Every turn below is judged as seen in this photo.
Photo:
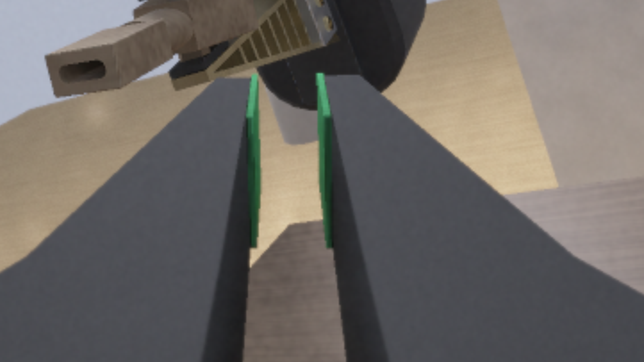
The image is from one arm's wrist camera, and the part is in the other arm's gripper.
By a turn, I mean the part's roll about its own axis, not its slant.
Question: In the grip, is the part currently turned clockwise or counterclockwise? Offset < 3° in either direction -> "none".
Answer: Clockwise

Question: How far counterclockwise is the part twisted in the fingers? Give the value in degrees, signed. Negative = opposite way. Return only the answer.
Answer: -7
